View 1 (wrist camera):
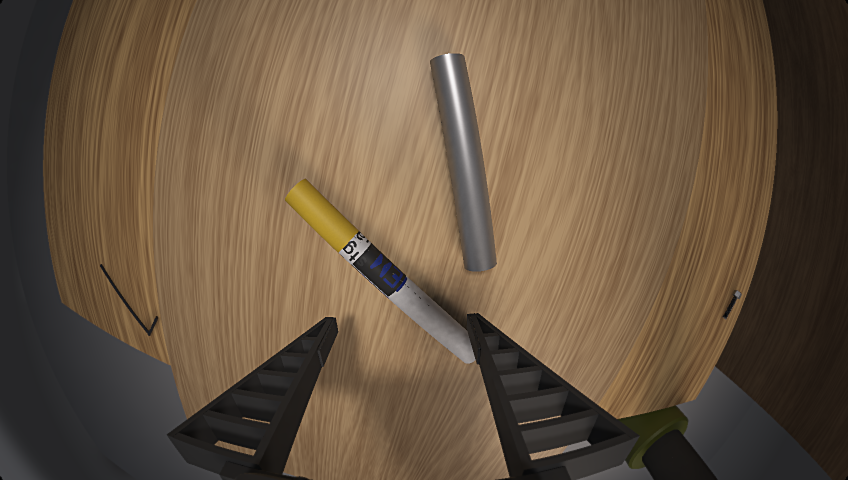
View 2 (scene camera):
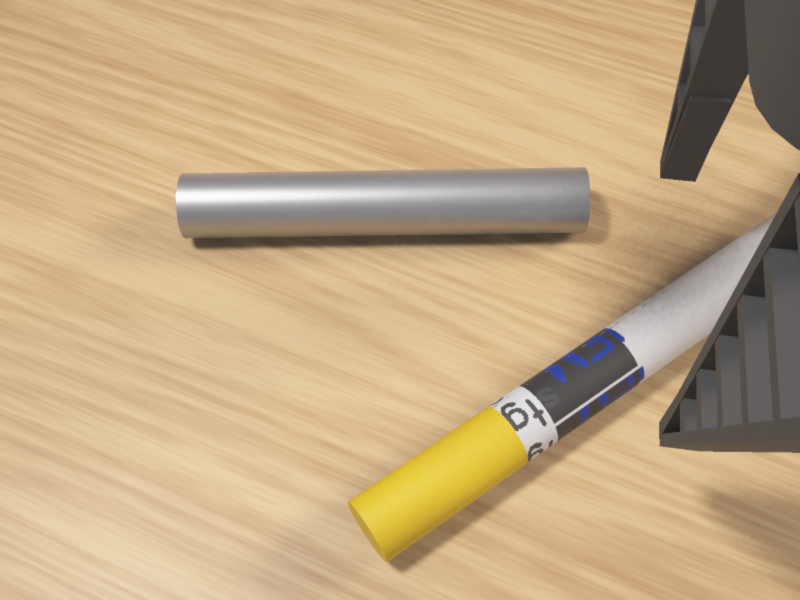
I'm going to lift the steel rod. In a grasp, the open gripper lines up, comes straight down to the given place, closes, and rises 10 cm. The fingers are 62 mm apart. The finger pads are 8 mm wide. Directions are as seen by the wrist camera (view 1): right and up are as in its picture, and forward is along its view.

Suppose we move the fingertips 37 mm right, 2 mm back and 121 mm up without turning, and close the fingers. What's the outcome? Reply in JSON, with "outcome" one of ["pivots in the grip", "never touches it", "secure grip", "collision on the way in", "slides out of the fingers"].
{"outcome": "secure grip"}
